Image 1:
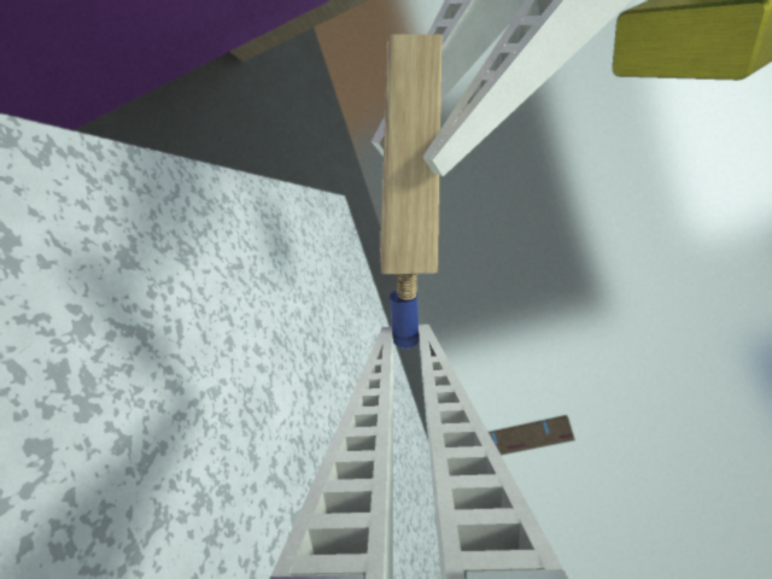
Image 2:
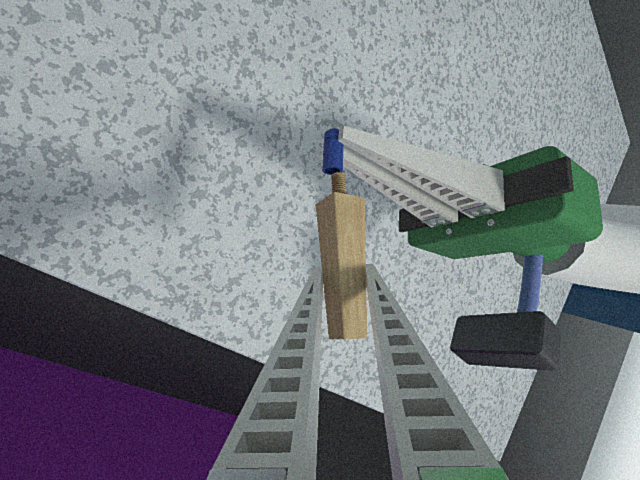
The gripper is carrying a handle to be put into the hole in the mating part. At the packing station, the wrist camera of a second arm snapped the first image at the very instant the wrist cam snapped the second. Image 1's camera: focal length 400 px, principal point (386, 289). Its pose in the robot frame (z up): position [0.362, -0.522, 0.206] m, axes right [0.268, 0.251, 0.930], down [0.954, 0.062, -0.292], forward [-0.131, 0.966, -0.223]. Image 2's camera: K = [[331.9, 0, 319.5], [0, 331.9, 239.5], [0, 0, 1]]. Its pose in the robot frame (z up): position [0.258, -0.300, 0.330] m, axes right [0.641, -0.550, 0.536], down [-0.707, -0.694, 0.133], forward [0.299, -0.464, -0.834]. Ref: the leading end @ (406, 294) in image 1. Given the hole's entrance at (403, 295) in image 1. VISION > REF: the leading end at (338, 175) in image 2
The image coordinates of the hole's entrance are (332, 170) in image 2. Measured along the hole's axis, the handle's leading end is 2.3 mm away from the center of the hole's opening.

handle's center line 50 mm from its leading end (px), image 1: (410, 167)
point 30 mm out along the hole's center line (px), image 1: (398, 225)
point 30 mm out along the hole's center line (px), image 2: (329, 222)
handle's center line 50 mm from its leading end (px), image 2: (343, 264)
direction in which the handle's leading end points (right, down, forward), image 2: [-0.04, -0.97, 0.25]
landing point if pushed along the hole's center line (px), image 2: (338, 171)
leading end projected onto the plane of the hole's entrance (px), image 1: (406, 299)
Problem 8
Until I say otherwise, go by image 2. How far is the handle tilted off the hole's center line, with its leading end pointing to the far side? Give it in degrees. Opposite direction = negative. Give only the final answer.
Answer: 1
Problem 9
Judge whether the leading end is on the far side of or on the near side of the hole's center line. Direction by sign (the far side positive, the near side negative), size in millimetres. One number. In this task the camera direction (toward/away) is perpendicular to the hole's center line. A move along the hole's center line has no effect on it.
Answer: 0.6
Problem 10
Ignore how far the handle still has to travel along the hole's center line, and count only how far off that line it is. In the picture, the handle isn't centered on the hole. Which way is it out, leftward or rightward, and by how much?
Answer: Rightward, 3.3 mm
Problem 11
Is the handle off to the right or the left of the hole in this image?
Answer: The right
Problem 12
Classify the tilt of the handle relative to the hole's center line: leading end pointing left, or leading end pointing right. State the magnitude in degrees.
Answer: left, 5 degrees
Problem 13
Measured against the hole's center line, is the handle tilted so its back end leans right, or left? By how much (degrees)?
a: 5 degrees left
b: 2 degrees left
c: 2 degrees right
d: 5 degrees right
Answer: d
